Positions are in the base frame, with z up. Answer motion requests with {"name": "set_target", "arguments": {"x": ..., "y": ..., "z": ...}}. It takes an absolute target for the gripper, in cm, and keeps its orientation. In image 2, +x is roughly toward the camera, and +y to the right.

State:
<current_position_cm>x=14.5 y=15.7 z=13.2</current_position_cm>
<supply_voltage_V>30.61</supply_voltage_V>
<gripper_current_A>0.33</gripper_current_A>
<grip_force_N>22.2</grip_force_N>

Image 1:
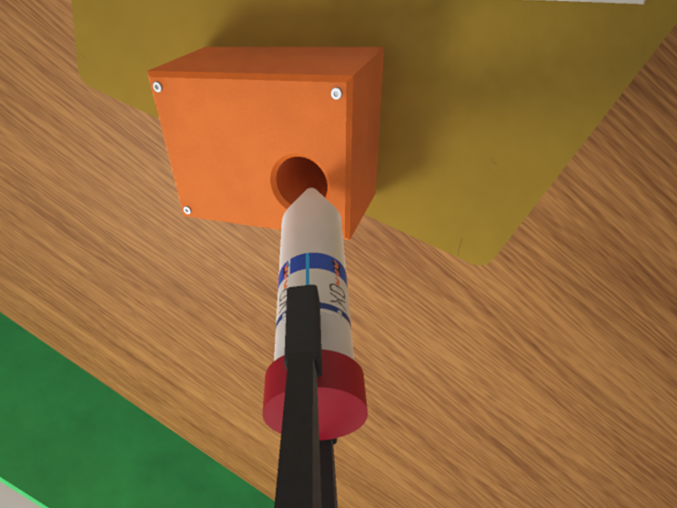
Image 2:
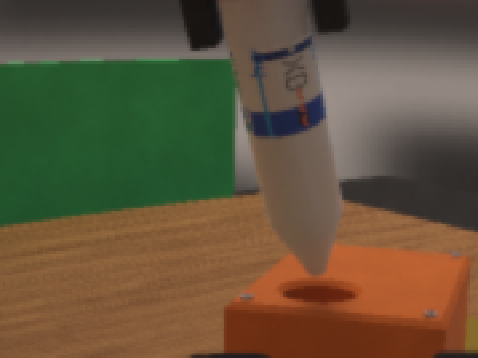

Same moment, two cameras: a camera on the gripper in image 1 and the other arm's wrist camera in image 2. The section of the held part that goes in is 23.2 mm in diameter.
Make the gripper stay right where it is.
{"name": "set_target", "arguments": {"x": 14.5, "y": 15.7, "z": 13.2}}
